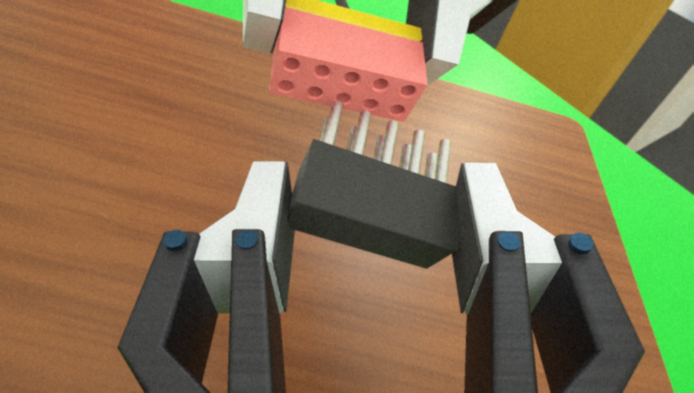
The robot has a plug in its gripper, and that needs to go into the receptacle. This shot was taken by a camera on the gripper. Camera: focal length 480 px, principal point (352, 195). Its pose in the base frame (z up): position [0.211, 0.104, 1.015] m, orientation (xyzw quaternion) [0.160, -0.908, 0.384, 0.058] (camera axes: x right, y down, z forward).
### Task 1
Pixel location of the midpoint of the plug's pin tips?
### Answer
(387, 131)
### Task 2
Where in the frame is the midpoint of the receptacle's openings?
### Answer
(347, 89)
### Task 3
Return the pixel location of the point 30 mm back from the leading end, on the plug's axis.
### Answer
(370, 226)
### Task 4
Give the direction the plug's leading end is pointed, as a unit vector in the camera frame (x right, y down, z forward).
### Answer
[0.18, -0.87, 0.46]
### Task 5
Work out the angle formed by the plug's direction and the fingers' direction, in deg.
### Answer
16°
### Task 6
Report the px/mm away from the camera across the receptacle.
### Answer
2.7
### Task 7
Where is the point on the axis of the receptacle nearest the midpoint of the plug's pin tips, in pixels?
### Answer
(347, 105)
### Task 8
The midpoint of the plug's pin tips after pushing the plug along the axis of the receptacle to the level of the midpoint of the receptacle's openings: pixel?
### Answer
(386, 115)
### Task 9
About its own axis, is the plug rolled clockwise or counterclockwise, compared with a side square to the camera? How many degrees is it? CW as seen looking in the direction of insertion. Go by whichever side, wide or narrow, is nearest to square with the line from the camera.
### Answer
clockwise, 16°
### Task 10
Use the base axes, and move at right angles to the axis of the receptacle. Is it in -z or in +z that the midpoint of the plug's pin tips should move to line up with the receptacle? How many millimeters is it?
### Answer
+z, 7.7 mm
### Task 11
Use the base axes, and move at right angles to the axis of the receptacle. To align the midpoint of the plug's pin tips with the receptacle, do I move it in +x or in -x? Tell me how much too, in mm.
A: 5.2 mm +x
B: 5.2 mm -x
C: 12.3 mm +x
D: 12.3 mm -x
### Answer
C
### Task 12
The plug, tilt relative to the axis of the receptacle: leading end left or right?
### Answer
right
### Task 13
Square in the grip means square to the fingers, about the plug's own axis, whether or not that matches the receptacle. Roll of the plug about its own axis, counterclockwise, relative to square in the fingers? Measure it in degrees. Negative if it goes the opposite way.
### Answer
-18
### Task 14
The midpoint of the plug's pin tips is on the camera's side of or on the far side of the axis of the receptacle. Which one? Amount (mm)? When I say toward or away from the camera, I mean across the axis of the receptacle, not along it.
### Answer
far side, 11.3 mm
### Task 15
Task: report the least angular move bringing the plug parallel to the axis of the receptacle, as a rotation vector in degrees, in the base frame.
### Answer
[5, 4, 9]
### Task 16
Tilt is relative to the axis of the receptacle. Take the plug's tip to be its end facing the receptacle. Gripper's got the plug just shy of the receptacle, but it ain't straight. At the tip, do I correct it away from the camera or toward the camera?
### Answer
Away
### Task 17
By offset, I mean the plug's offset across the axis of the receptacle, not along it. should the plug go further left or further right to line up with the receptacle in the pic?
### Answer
further left
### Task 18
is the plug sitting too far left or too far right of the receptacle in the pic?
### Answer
too far right
